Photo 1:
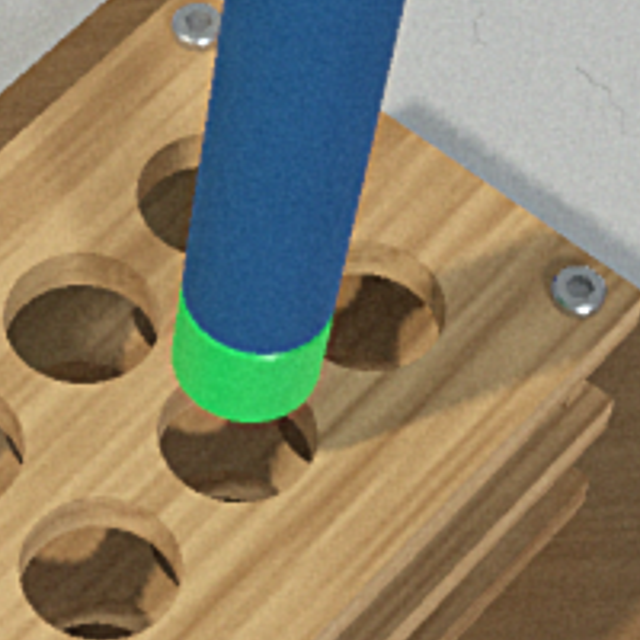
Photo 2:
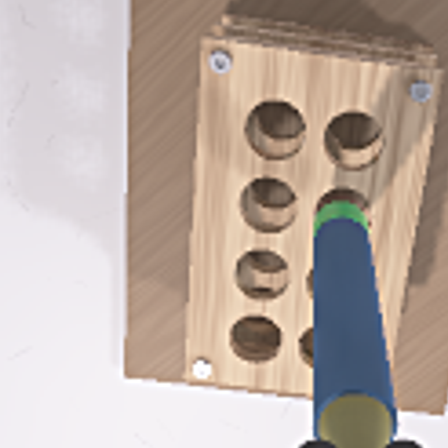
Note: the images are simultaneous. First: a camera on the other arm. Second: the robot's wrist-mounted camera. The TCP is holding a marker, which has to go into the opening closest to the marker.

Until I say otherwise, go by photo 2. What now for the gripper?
Swing the marker's rear end 3° to the left, pivoting on its leading end. Shift the marker 1 mm to the right and 1 mm away from the viewer. Then slide it straight in.
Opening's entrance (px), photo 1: [237, 433]
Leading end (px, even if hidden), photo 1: [245, 362]
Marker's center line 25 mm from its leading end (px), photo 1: [270, 228]
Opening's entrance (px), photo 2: [343, 216]
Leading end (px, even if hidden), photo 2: [340, 226]
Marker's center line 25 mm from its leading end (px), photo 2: [342, 259]
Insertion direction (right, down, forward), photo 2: [0.00, -0.49, 0.87]
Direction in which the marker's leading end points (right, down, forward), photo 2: [-0.04, -0.49, 0.87]
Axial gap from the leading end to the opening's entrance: 12 mm
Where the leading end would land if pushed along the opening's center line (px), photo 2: [341, 212]
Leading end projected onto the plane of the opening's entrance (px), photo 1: [238, 423]
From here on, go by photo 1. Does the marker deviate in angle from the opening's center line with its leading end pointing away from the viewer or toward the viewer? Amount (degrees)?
Away, 1°
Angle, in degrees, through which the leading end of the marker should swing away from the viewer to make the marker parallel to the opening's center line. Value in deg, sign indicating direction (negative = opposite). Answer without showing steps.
-1
